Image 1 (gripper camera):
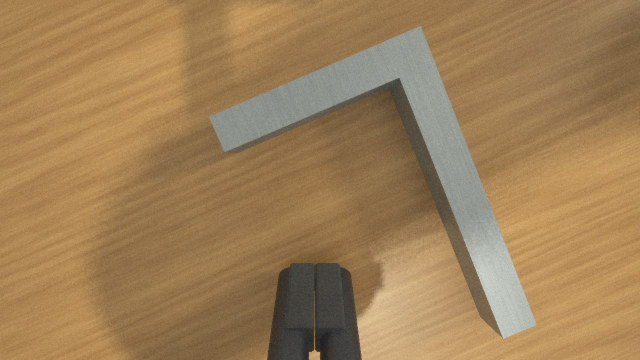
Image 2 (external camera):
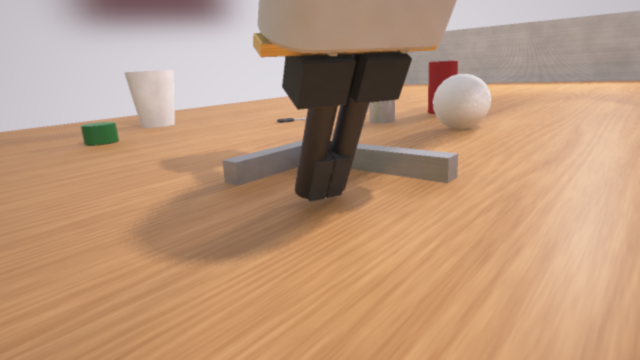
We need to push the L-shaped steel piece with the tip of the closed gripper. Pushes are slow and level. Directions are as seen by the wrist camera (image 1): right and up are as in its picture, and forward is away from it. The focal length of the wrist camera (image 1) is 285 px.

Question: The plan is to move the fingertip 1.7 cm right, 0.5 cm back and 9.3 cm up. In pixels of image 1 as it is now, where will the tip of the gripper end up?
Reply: [356, 55]

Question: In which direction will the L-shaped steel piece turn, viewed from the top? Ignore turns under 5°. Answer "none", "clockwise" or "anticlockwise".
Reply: clockwise
